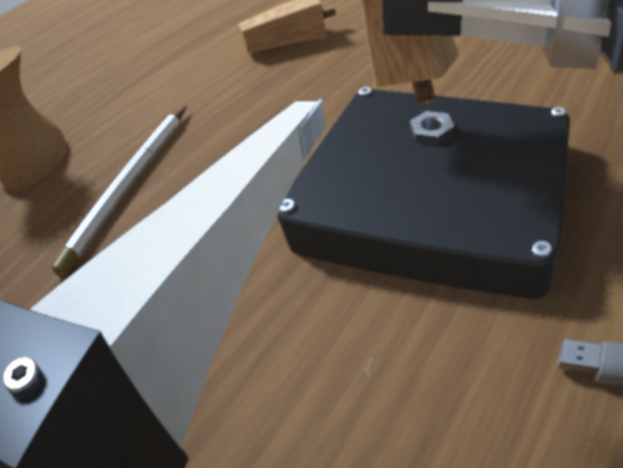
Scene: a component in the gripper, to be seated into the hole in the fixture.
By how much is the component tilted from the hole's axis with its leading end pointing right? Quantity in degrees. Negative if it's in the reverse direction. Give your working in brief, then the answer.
Leading end at (426, 100)
20 mm back along its center line: (413, 52)
If it were straight, that would be at (423, 55)
The difference has a component of 10.1 px left
At about 2.65 px/mm, that's 10.1 / 2.65 = 3.8 mm
Its tail end leans asin(3.8 / 20) = 11° that way, so its leading end points right
=> 11

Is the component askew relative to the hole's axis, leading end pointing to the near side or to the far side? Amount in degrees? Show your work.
If it were straight, the component would be seen about 58° from end-on
It's seen about 71° from end-on
Its tail end leans 71 - 58 = 13° to the far side, so its leading end points to the near side
=> 13° to the near side

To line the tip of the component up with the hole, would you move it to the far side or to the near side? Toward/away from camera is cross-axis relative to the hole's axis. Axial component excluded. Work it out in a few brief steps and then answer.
Leading end at (426, 100), hole at (431, 123)
Gap along the axis ≈ 13.8 mm
Pushed straight in, it lands at (428, 128)
Its miss has a component of 5.0 px to the near side
Scale that way ≈ 1.4 px/mm
Offset = 5.0 / 1.4 = 3.6 mm
=> far side
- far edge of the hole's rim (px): (431, 117)
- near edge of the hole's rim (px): (432, 129)
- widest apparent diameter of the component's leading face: 19 px
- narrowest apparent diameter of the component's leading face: 6 px
